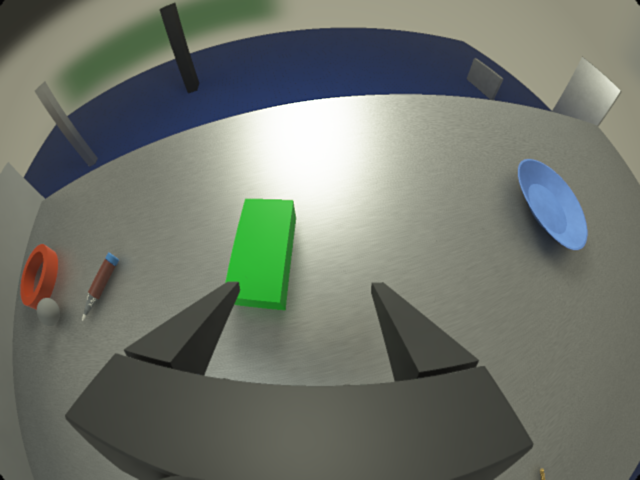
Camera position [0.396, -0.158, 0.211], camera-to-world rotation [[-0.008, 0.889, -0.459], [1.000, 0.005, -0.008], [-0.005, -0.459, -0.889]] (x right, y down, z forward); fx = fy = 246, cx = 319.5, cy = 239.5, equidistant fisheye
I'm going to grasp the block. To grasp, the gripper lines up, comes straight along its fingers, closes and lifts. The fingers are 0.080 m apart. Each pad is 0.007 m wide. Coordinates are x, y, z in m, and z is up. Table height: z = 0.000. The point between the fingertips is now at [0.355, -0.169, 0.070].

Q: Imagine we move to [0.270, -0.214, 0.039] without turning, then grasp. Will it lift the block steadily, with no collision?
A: No.
